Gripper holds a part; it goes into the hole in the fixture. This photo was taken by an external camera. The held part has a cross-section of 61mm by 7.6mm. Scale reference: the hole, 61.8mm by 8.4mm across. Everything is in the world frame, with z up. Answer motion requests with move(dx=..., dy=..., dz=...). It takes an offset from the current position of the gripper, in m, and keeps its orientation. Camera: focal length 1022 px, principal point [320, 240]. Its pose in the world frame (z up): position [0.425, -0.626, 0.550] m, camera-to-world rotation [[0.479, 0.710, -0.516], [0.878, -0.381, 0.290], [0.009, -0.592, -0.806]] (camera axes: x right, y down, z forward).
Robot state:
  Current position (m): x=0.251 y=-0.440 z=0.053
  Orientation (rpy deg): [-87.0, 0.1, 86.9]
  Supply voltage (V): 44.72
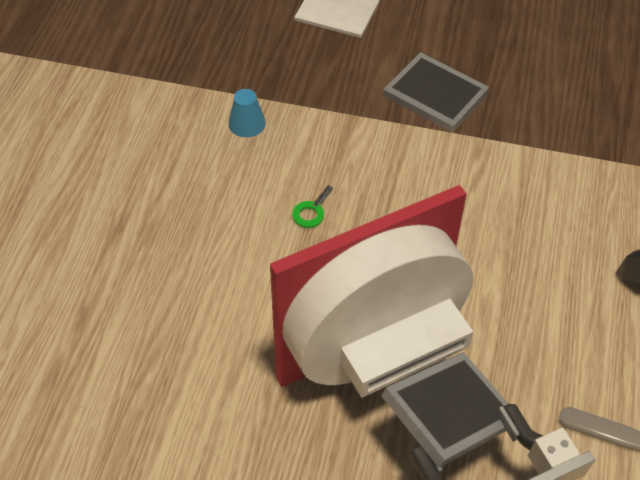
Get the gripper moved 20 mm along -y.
move(dx=0.000, dy=-0.020, dz=0.000)
